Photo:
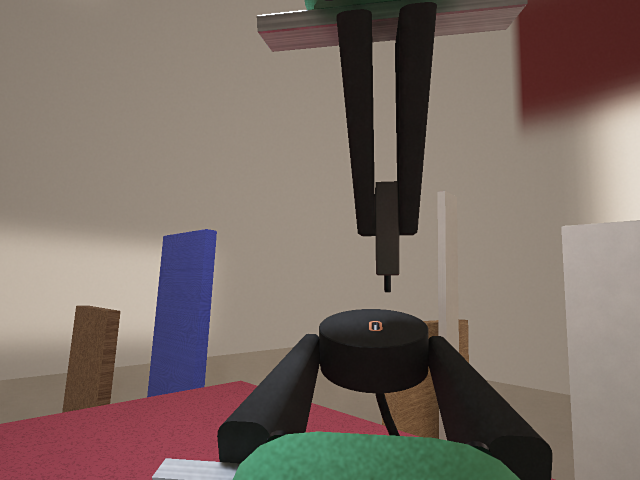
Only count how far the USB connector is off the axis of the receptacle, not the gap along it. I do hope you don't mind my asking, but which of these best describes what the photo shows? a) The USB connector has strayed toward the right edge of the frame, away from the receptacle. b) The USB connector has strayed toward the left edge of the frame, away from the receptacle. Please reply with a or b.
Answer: a
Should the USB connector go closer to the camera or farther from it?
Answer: Closer
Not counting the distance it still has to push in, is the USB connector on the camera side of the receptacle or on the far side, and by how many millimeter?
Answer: On the far side, 3.3 mm.
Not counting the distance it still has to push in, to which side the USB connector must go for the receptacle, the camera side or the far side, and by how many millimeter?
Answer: To the camera side, 3.3 mm.
